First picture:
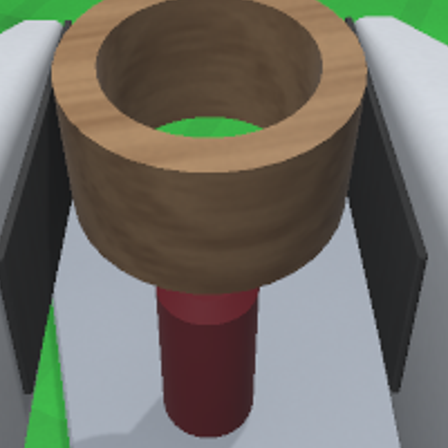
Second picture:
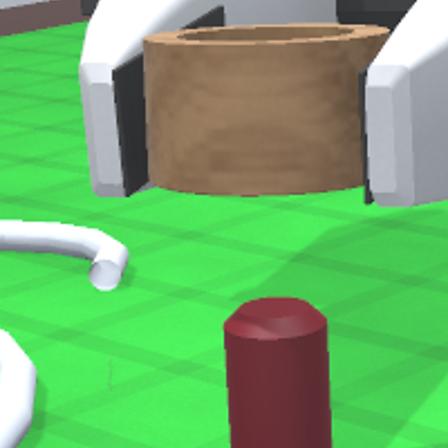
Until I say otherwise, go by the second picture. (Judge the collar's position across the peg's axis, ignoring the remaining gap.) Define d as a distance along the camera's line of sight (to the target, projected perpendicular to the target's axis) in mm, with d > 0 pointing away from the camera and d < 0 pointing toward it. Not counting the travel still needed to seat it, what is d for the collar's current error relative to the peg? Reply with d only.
1.4

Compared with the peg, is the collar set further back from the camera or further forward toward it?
Further back

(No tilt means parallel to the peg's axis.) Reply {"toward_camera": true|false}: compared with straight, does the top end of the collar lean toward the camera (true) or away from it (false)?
{"toward_camera": false}
